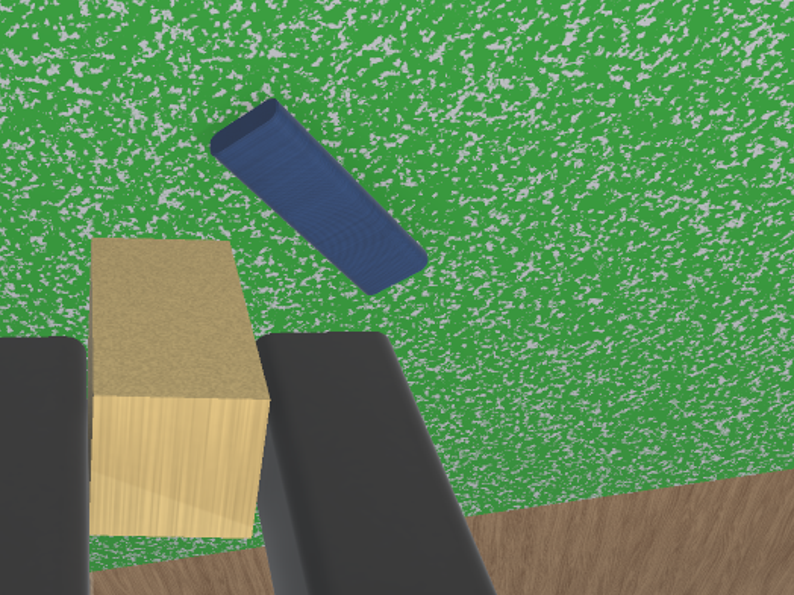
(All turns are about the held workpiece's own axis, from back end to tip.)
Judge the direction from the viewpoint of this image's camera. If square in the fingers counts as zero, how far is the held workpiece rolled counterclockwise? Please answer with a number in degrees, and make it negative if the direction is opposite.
-2
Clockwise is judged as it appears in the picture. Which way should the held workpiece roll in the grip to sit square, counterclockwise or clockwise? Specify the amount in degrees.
Counterclockwise, 2 degrees
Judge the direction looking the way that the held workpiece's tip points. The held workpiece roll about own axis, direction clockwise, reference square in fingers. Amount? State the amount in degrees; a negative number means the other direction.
2
